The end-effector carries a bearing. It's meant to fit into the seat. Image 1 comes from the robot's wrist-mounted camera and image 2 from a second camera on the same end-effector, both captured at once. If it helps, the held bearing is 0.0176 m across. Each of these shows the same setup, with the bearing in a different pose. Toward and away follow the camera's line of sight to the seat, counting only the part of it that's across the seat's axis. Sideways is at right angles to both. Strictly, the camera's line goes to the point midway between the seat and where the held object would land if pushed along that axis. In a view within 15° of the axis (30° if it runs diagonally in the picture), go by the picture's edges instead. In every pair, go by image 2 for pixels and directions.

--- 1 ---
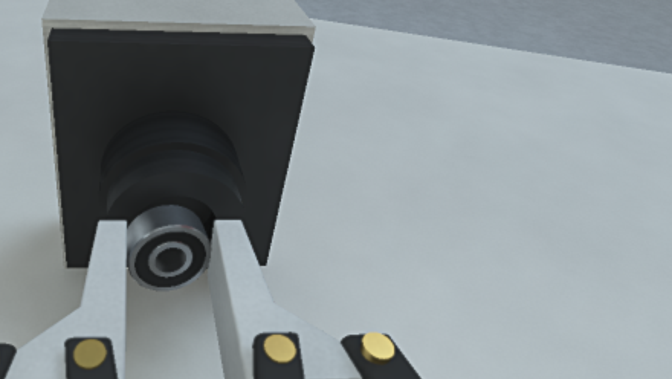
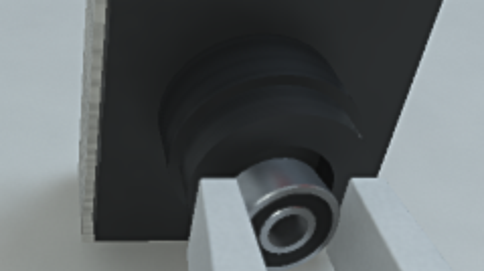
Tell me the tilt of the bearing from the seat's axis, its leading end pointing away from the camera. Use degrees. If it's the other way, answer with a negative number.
1
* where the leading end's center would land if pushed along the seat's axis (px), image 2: [263, 187]
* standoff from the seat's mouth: 4 mm

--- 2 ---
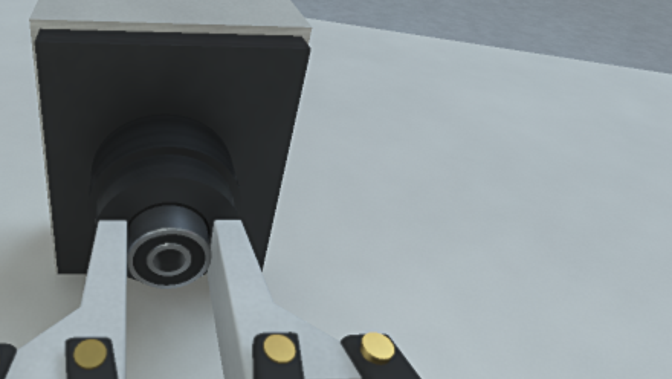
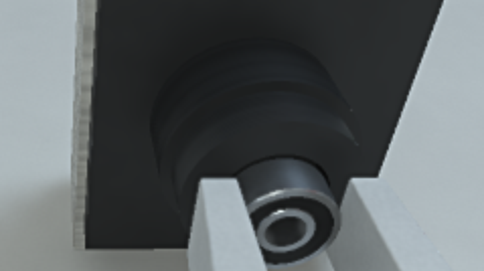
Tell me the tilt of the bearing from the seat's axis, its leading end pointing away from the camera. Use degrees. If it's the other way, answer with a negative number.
0
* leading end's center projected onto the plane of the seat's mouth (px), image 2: [273, 199]
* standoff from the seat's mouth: 0 mm

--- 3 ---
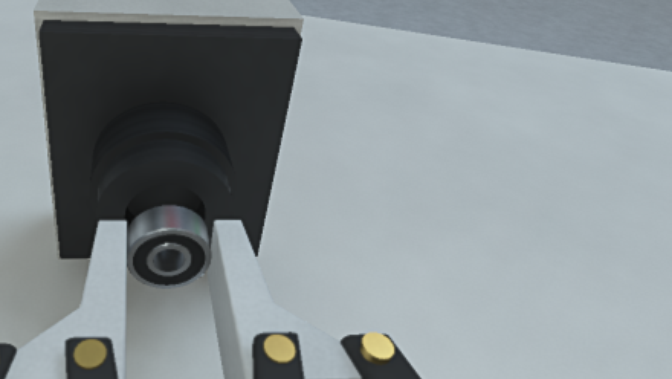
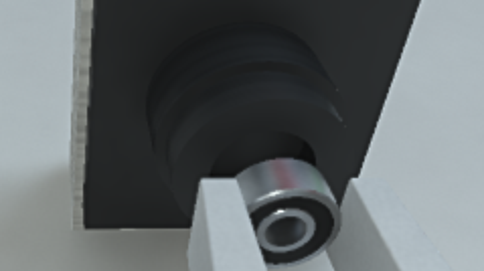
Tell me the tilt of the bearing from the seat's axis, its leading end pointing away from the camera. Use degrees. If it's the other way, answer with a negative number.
0
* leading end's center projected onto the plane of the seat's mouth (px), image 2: [262, 173]
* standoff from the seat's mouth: 6 mm

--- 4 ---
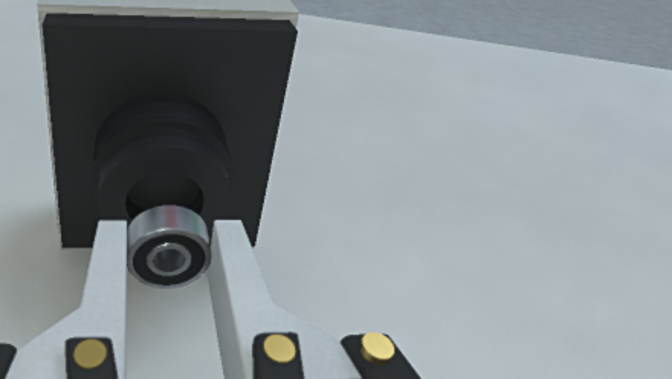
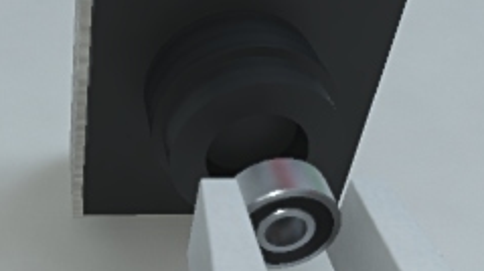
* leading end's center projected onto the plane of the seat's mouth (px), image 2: [256, 156]
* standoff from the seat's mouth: 11 mm

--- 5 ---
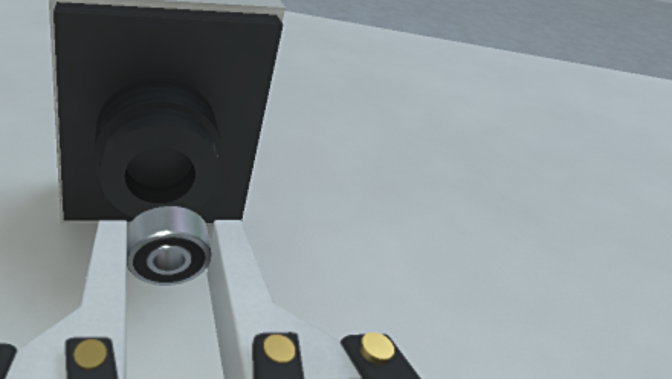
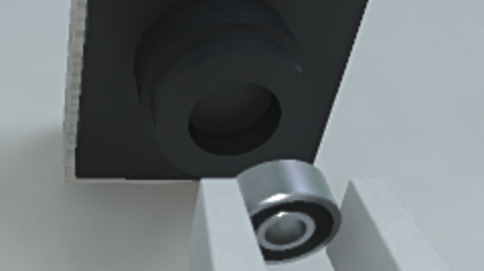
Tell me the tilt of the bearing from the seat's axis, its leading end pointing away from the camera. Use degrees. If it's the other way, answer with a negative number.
-5
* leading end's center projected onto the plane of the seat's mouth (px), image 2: [237, 106]
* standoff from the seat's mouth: 25 mm
